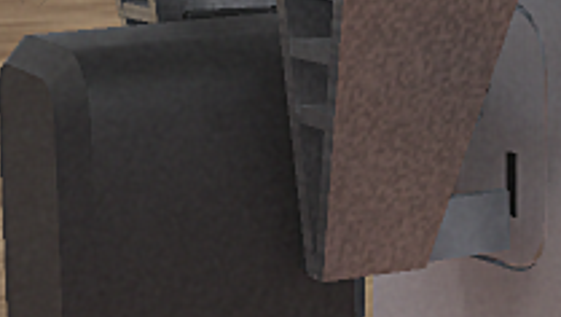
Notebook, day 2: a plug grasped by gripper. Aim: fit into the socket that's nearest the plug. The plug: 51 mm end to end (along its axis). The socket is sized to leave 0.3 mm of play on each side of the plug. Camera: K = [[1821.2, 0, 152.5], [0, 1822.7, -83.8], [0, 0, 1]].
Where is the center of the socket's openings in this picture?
(477, 128)

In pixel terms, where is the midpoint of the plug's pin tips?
(474, 159)

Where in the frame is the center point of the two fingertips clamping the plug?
(290, 240)

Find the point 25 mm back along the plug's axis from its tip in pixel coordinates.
(267, 186)

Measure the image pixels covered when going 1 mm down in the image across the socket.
9.3

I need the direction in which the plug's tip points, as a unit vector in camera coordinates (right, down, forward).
[0.92, -0.06, 0.38]

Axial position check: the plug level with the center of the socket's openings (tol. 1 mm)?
Yes

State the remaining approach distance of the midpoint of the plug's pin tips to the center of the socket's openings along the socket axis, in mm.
0.5 mm

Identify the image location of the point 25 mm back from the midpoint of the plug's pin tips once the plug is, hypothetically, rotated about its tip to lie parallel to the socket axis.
(267, 177)

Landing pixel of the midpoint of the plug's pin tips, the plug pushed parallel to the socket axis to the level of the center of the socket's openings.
(478, 159)

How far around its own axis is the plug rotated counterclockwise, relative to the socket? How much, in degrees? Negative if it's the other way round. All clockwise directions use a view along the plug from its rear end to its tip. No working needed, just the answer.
-3

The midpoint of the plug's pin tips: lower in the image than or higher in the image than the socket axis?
Lower

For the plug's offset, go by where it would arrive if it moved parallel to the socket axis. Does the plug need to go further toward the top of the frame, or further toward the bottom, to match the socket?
Further toward the top

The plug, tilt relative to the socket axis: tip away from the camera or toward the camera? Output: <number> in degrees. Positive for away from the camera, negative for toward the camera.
-1

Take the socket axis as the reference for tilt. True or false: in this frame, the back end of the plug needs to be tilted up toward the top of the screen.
True
